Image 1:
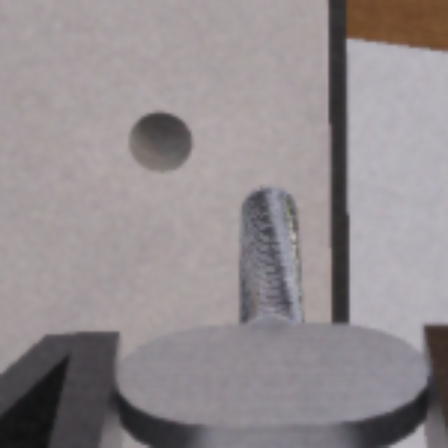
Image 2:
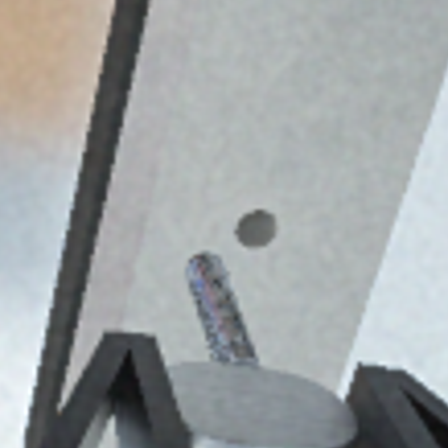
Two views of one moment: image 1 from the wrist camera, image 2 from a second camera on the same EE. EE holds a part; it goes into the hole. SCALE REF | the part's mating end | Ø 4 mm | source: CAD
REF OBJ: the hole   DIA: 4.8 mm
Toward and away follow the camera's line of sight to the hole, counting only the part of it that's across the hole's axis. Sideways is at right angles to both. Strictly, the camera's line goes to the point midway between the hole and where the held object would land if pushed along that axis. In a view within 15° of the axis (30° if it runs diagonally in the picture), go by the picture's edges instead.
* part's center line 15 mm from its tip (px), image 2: (230, 345)
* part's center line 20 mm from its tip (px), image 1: (271, 342)
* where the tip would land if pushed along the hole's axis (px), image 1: (274, 149)
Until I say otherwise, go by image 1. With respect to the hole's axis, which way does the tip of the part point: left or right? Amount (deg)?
3° left
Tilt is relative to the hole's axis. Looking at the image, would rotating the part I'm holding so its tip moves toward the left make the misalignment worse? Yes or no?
Yes
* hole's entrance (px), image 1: (160, 142)
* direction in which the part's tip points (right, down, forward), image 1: [-0.01, -0.30, 0.95]
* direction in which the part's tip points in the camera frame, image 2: [0.00, -0.48, 0.88]
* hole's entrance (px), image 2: (256, 229)
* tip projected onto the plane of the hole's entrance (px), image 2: (183, 215)
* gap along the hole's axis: 11.9 mm
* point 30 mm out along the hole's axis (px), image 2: (333, 381)
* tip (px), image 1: (269, 211)
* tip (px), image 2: (204, 268)
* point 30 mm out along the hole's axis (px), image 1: (117, 318)
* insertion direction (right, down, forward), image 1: [0.03, -0.30, 0.95]
